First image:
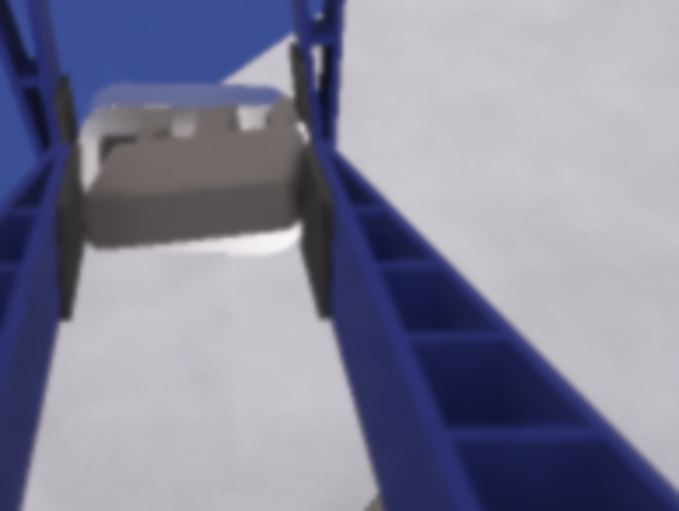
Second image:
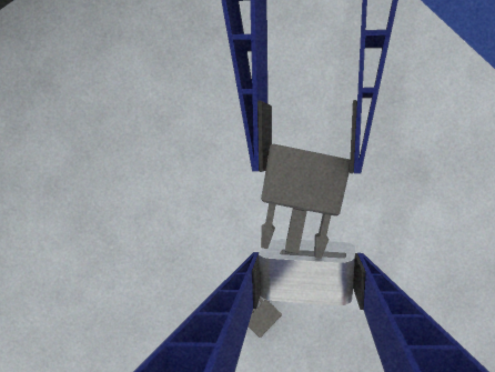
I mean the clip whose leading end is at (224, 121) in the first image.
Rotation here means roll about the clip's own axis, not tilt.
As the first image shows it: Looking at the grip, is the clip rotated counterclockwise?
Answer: yes
